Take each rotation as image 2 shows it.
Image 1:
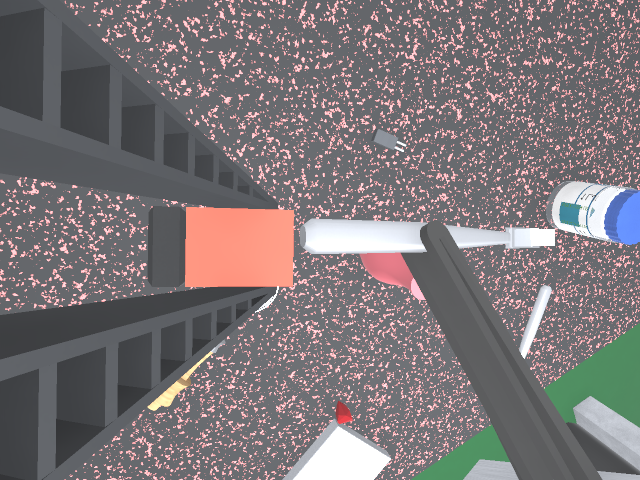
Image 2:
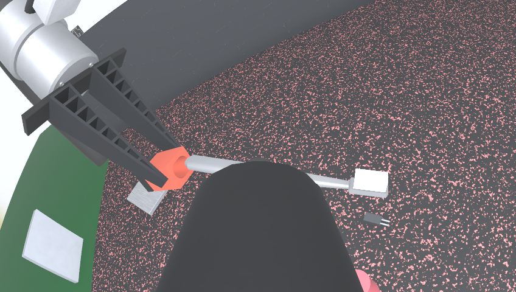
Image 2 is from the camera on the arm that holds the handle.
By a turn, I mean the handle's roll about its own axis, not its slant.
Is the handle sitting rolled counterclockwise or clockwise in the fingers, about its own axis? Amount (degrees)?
counterclockwise, 19.9°
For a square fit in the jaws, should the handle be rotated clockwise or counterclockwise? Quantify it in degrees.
clockwise, 19.9°
